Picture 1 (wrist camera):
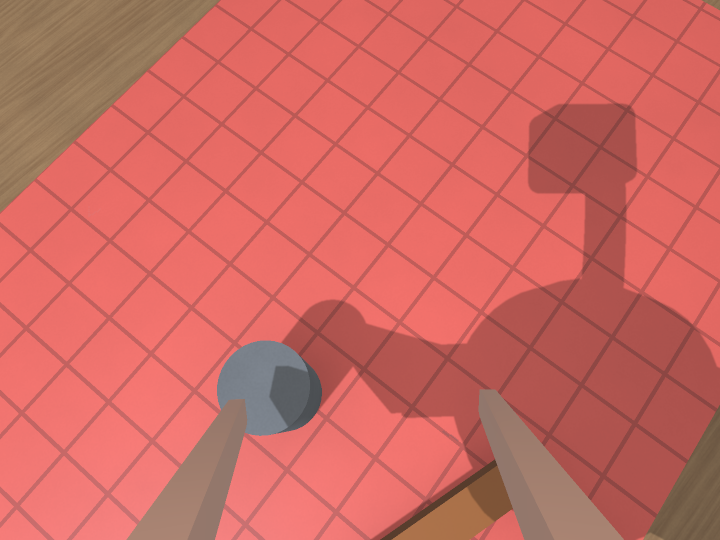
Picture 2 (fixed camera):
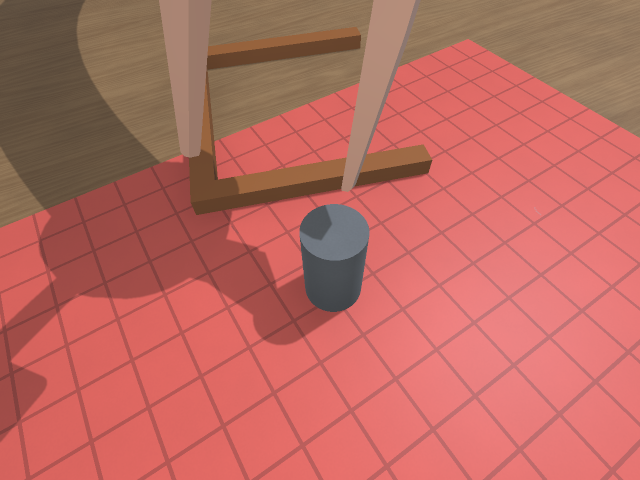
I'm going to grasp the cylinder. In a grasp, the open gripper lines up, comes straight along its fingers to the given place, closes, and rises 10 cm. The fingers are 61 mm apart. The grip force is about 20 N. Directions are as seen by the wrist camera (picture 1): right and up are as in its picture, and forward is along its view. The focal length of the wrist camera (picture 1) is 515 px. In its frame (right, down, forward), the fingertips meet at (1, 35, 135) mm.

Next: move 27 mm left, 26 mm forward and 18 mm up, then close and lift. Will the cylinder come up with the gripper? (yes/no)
no

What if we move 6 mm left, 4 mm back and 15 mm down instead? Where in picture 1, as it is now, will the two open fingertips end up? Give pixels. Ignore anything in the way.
(217, 472) and (457, 462)

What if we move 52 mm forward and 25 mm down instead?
(277, 439) and (446, 432)

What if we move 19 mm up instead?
(246, 336) and (479, 327)

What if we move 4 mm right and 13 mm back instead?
(250, 424) and (508, 414)

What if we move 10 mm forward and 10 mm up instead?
(252, 363) and (469, 355)

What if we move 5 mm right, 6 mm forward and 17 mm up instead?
(269, 342) and (492, 334)
